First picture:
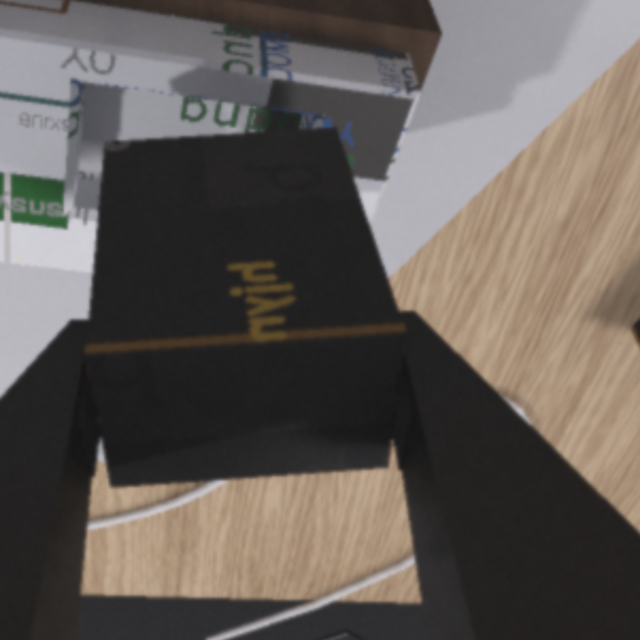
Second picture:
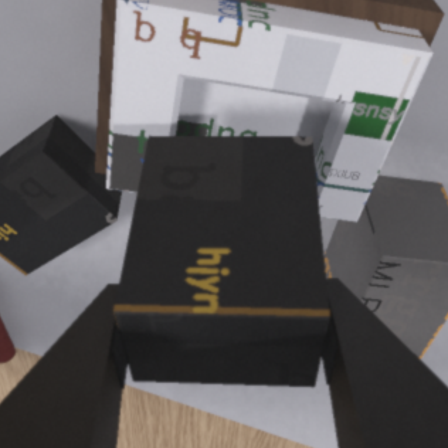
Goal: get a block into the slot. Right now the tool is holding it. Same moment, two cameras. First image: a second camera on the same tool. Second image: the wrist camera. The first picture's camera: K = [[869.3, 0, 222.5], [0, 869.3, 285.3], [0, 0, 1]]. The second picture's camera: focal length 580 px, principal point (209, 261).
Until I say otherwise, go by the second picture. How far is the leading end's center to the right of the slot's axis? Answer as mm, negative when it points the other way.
-7
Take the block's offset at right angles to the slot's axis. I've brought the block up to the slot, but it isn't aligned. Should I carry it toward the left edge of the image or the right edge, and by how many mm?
The right edge, 7 mm
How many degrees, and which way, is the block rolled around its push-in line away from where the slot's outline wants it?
12° counterclockwise.
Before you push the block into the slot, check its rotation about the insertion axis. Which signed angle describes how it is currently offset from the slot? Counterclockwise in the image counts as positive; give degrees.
+12°
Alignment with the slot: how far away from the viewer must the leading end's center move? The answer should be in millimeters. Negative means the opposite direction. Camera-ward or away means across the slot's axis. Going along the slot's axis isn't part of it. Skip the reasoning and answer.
-2
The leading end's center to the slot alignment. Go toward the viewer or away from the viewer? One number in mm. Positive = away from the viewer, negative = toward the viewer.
-2
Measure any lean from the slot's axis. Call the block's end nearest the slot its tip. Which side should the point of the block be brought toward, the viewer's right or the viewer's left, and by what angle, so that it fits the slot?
The viewer's left, 4°
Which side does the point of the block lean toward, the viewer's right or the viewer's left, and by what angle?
The viewer's right, 4°
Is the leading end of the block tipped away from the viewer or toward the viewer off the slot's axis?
Toward
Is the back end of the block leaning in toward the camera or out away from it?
away
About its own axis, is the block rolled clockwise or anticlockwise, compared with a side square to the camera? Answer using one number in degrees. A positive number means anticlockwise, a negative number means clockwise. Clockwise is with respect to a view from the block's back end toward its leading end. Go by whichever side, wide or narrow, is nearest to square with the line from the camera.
+3
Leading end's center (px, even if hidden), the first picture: (223, 197)
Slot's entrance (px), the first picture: (187, 168)
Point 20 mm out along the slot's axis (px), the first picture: (184, 238)
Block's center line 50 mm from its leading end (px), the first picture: (247, 405)
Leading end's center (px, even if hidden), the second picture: (230, 175)
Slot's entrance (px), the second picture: (254, 143)
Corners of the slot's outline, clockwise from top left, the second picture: (183, 81), (347, 107), (314, 195), (169, 175)
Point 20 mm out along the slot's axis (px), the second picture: (259, 188)
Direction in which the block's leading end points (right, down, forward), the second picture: [0.06, -0.76, 0.65]
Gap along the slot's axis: 12 mm
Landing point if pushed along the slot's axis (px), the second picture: (229, 150)
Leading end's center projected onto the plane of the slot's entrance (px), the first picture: (223, 158)
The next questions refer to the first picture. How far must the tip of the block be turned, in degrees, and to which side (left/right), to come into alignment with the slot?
3 degrees, right
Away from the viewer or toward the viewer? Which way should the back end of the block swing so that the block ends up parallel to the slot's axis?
Away
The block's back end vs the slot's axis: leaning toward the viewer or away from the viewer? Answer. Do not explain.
Toward
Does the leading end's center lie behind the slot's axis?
No
